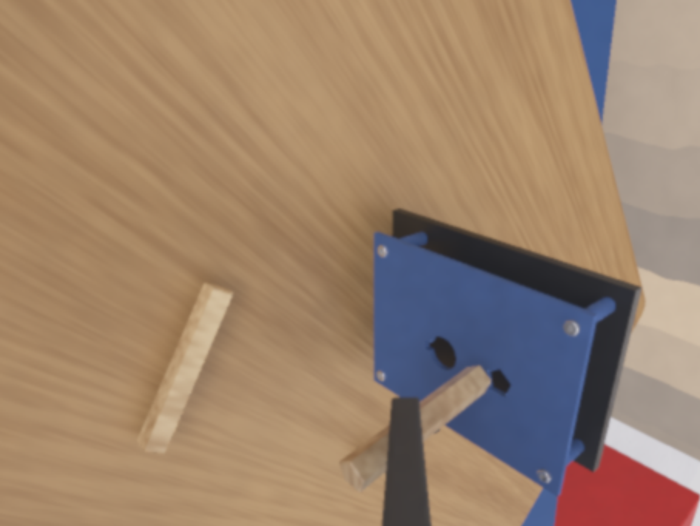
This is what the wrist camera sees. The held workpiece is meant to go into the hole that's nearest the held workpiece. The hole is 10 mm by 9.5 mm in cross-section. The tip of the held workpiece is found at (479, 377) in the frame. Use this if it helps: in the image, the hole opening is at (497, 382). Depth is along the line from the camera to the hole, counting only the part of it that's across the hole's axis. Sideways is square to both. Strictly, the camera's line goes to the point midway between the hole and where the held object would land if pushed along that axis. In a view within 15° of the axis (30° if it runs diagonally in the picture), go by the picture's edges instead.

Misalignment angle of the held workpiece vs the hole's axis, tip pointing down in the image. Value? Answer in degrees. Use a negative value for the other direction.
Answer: -5
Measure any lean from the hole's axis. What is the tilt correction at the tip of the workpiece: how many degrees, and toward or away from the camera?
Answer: 3° away from the camera
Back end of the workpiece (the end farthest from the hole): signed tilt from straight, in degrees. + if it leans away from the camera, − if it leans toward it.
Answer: 3°
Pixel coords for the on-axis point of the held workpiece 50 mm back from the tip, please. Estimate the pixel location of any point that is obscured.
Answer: (365, 464)
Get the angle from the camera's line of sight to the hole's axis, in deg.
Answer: 46 degrees
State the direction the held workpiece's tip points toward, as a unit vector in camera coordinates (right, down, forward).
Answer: [0.69, -0.38, 0.62]
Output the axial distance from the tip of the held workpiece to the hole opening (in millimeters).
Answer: 6 mm
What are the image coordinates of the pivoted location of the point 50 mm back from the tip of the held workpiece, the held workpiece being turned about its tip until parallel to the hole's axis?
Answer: (361, 449)
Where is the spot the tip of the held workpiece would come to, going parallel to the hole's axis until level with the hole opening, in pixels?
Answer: (491, 370)
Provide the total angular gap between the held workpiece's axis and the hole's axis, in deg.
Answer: 5 degrees
